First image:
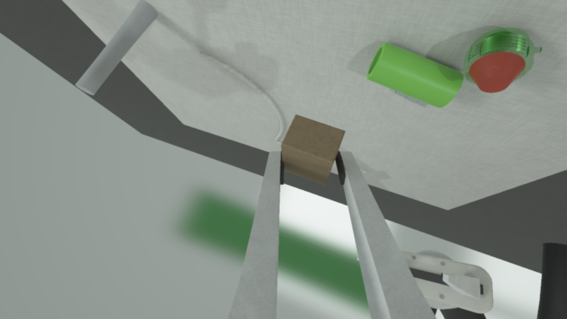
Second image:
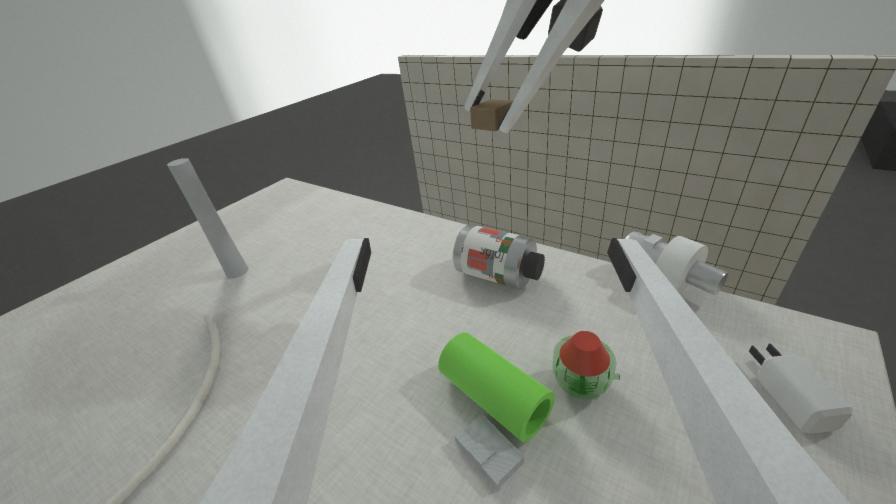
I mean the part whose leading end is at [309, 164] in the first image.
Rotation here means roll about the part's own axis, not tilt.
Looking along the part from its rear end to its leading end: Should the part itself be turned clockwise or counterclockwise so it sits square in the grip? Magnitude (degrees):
22.7 deg counterclockwise
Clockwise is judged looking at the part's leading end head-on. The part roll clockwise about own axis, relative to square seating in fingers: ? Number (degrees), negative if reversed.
-22.7
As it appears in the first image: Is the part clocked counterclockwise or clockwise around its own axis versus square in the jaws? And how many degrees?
22.7 deg clockwise
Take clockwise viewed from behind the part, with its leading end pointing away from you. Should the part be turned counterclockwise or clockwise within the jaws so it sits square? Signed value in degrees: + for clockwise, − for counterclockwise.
-22.7
